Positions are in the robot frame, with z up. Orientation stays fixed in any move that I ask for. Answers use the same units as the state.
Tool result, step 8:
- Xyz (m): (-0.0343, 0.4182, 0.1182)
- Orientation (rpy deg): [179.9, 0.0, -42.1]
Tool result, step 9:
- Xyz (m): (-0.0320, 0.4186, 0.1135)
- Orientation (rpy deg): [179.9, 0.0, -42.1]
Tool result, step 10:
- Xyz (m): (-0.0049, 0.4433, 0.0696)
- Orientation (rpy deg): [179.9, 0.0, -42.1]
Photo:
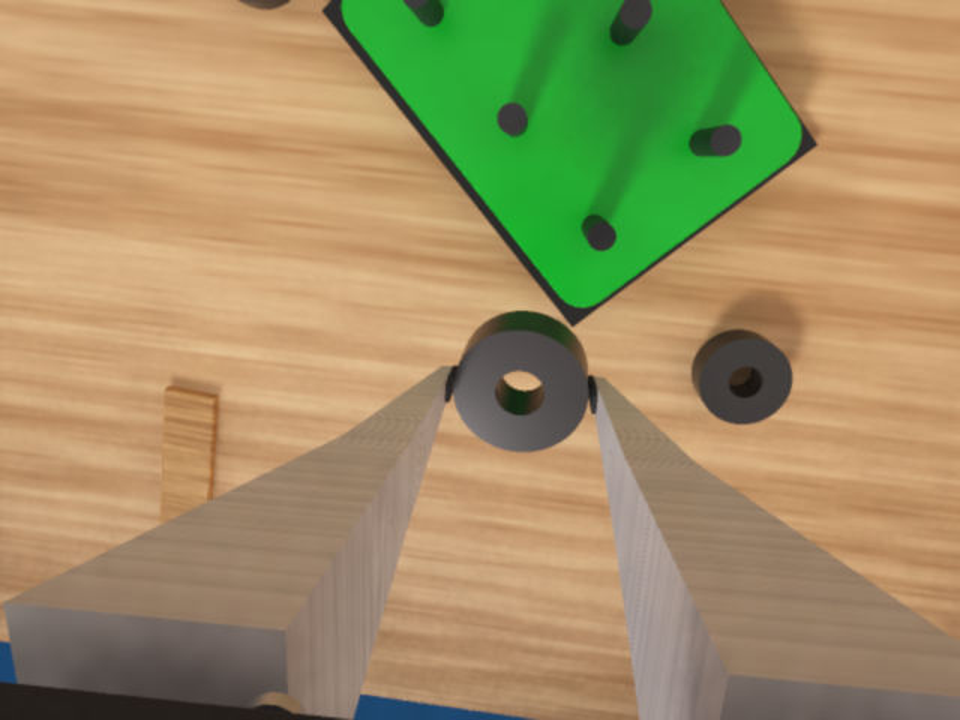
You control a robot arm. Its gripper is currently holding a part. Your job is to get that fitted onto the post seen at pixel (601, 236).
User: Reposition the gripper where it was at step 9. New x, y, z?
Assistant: (-0.0320, 0.4186, 0.1135)
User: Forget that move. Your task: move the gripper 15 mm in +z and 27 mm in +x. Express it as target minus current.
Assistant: (0.0270, 0.0000, 0.0150)
